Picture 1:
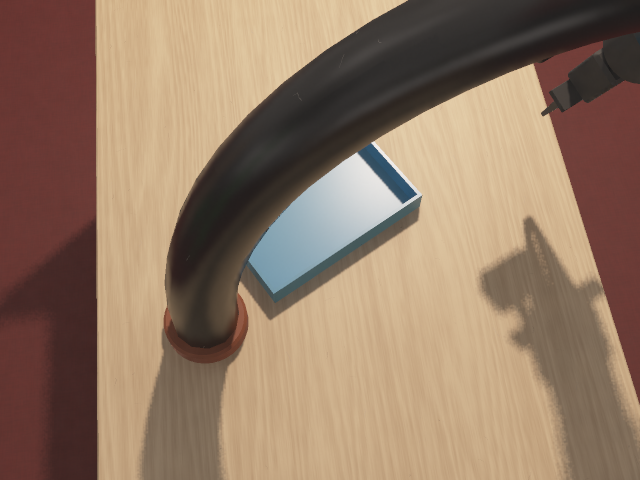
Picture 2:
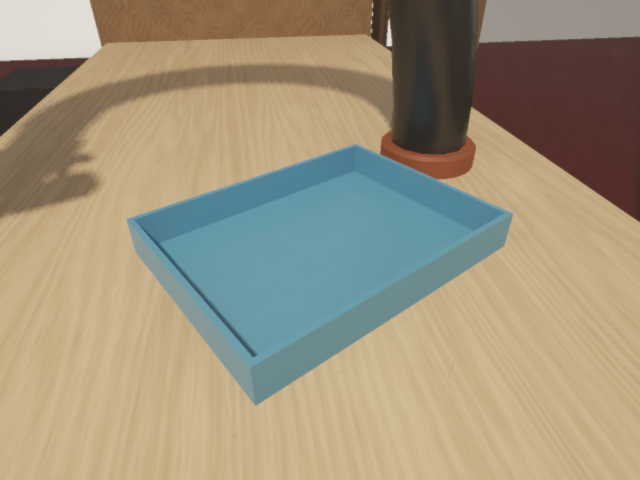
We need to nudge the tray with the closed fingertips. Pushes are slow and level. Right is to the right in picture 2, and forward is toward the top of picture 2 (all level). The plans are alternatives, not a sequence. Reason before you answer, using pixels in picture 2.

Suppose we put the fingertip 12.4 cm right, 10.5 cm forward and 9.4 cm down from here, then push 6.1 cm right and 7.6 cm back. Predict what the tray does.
Center of mass: (321, 241)
Path: (149, 208) to (209, 270)
Looking along the push, its line passes 7.8 cm right of the center of mass.
Pushing on the right turns it counterclockwise.
Answer: It slides, and turns counterclockwise by about 20° (seen from above).

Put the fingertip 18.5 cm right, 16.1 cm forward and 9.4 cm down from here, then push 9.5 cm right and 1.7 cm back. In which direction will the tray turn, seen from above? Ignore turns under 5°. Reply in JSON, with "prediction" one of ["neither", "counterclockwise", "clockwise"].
Center of mass: (321, 241)
Path: (240, 174) to (351, 183)
Looking along the push, its line passes 8.1 cm left of the center of mass.
Pushing on the left turns it clockwise.
Answer: {"prediction": "clockwise"}

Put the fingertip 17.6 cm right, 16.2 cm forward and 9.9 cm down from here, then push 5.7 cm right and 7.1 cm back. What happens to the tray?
Center of mass: (321, 241)
Path: (231, 179) to (292, 222)
Looking along the push, its line passes 0.2 cm right of the center of mass.
That leaves almost no lever to turn it.
Answer: It slides along with almost no turn.
